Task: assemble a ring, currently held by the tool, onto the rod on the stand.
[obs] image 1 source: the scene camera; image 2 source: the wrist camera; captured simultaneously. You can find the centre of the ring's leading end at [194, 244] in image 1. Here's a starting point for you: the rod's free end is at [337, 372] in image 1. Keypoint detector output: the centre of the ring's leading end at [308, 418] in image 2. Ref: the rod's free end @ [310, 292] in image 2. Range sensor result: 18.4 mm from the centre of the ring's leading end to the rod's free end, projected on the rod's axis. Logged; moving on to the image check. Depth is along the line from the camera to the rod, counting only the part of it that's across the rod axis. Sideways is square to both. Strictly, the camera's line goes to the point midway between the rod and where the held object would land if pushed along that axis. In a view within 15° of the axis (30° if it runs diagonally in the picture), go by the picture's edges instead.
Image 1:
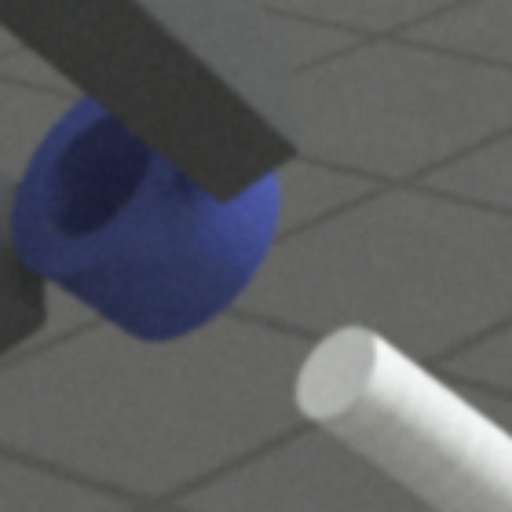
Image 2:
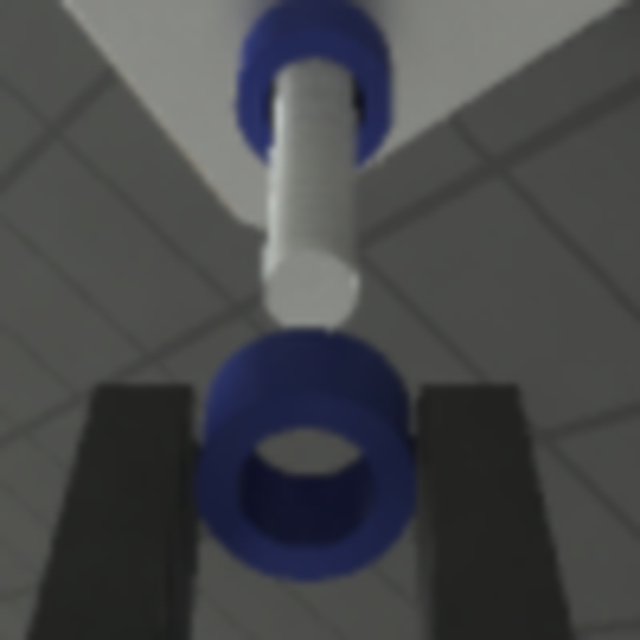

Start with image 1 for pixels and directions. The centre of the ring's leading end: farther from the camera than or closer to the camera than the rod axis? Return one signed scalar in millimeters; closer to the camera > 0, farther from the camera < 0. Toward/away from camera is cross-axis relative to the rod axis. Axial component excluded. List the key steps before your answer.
Image 1: leading end at [194, 244], rod at [337, 372]
Image 2: leading end at [308, 418], rod at [310, 292]
Let g be the gap along the axis, d the offset away from image 1's camera, and s the offset downward in image 1
s ≈ -1.5 mm
In image 1 it looks 16.1 mm out along the axis: 0.79 g + 0.61 d = 16.1
In image 2 it looks 0.1 mm across the axis (right is positive): 0.53 d + 0.85 s = 0.1
Solving: g = 18.4 mm, d = 2.6 mm
Final answer: -2.6
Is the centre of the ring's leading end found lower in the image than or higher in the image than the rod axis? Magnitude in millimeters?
1.5 mm higher
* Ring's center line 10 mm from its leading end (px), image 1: [115, 187]
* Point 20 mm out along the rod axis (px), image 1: [184, 259]
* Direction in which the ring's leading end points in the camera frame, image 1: [0.55, 0.47, 0.69]
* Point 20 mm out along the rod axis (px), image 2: [308, 400]
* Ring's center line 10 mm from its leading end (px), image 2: [306, 476]
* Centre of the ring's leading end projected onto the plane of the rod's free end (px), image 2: [311, 319]
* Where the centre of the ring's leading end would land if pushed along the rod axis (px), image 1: [333, 348]
